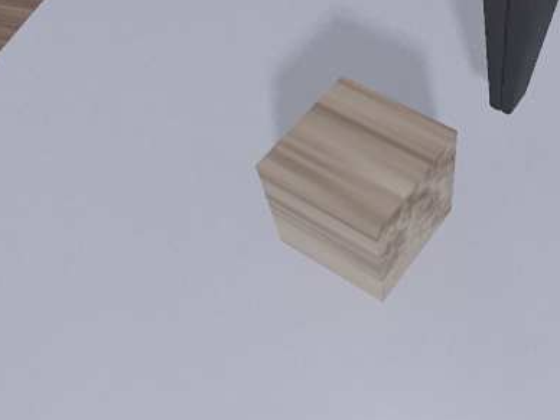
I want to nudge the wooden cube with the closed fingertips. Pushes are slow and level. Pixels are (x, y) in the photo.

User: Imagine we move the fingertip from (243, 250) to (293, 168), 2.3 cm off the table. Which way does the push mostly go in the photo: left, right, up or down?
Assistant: up

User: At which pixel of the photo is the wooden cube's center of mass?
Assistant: (362, 189)

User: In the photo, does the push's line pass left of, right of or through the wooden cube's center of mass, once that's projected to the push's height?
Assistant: Left of it

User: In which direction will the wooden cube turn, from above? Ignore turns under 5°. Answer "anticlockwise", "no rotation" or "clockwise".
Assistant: clockwise
